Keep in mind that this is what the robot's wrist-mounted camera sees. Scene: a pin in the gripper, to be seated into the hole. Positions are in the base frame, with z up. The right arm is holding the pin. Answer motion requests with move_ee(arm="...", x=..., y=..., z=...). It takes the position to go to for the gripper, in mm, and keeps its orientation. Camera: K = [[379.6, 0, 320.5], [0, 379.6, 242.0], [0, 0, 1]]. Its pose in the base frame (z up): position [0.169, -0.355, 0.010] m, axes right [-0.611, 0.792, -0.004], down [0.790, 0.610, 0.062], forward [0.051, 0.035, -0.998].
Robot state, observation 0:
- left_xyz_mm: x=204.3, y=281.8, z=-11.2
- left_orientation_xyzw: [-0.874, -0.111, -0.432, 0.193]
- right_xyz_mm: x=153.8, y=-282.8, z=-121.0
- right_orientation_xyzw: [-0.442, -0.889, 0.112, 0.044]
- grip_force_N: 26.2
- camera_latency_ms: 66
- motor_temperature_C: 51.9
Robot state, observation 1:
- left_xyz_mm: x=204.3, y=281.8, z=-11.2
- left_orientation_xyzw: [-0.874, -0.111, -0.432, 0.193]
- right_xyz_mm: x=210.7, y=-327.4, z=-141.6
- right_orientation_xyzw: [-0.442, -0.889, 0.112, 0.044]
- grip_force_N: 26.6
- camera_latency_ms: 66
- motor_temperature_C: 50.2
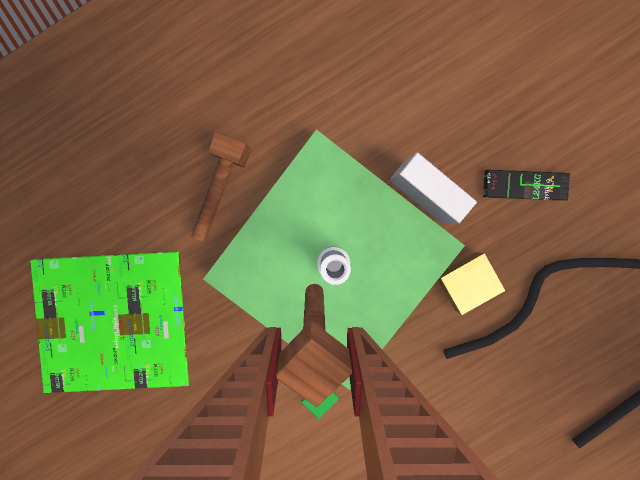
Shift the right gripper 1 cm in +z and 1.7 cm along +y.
move_ee(arm="right", x=210.7, y=-310.4, z=-131.6)
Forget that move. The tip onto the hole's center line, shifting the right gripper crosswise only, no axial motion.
move_ee(arm="right", x=195.7, y=-324.6, z=-141.6)
